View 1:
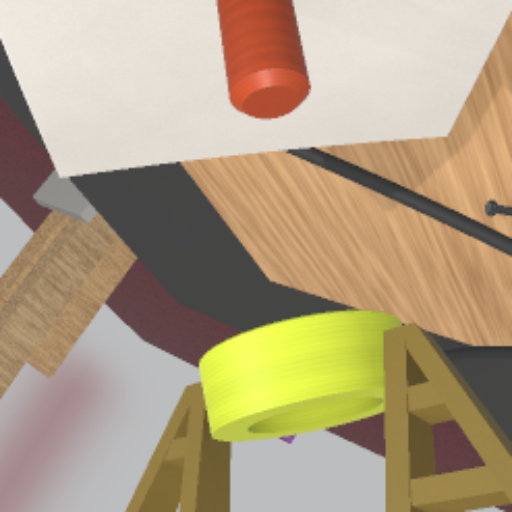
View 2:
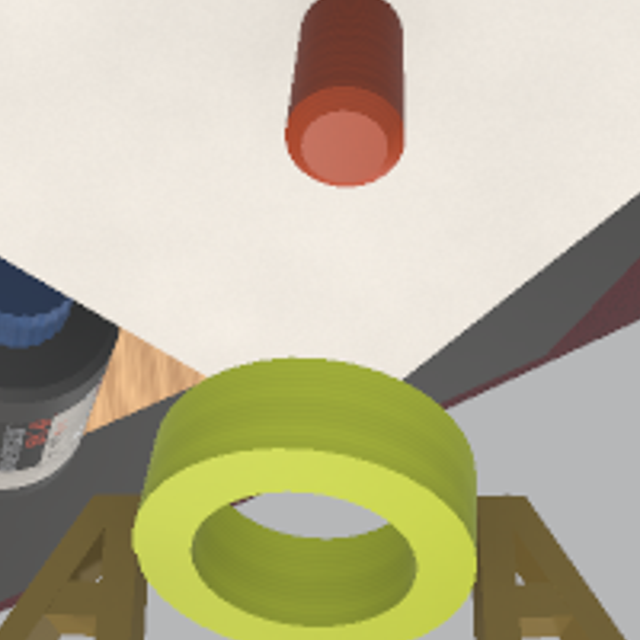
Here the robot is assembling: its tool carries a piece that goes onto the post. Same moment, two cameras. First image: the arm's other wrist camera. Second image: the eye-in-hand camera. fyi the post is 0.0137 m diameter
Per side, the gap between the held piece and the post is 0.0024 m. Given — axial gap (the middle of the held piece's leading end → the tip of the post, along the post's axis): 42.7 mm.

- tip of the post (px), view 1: (271, 103)
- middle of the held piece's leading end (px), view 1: (300, 346)
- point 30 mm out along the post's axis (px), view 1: (300, 270)
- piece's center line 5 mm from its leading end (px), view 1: (308, 381)
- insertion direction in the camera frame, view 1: [-0.18, -0.94, 0.29]
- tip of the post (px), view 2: (344, 147)
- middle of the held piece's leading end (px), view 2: (314, 473)
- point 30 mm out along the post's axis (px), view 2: (333, 326)
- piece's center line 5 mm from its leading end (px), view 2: (308, 518)
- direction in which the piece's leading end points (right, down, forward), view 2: [0.07, -0.72, 0.69]
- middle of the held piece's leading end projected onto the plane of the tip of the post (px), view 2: (333, 188)
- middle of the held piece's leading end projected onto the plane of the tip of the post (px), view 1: (256, 86)
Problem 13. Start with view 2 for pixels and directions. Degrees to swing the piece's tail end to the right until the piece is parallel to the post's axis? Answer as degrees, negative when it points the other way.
2.3
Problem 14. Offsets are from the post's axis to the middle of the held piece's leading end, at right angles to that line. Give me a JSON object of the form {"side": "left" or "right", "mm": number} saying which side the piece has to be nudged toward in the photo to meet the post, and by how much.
{"side": "right", "mm": 0.9}
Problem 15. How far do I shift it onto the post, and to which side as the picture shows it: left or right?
0.9 mm to the right
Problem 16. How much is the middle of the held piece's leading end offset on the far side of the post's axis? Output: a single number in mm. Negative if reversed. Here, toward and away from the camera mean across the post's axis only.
5.7
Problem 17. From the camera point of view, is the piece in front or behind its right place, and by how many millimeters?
Behind, 5.7 mm
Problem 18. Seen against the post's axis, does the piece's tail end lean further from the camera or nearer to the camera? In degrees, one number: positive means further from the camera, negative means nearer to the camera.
-0.7
